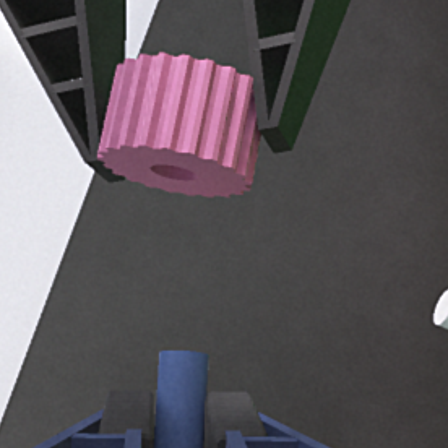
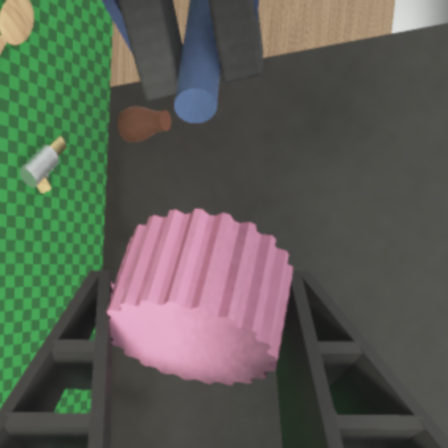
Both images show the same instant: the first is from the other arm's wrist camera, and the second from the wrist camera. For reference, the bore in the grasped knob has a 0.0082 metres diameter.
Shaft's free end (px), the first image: (184,354)
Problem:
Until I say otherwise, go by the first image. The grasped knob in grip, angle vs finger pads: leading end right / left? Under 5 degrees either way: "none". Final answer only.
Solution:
Left
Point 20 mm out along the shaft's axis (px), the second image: (185,189)
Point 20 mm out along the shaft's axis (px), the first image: (191,232)
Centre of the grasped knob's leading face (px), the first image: (173,172)
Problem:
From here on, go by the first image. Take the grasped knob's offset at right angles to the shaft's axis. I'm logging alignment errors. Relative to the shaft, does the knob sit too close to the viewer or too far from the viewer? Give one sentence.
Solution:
It sits too far from the viewer.
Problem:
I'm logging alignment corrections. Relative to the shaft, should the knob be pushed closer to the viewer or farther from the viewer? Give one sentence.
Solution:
It should be pushed closer to the viewer.
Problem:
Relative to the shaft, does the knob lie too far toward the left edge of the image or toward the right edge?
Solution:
It lies too far toward the left edge.
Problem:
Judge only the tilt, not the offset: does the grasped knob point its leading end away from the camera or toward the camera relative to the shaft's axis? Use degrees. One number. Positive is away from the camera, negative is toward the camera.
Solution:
2
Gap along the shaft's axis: 31.7 mm
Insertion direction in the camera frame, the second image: [0.14, -0.88, 0.45]
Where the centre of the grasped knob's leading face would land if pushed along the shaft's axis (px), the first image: (161,356)
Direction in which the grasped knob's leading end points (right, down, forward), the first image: [-0.20, 0.97, -0.14]
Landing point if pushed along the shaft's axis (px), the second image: (220,125)
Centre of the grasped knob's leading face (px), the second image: (208,263)
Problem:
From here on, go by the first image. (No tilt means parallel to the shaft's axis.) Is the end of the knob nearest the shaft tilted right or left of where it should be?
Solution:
left
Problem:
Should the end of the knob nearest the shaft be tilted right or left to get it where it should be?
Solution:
right
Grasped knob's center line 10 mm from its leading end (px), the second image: (194,315)
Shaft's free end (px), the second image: (195,106)
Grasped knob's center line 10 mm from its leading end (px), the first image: (185,117)
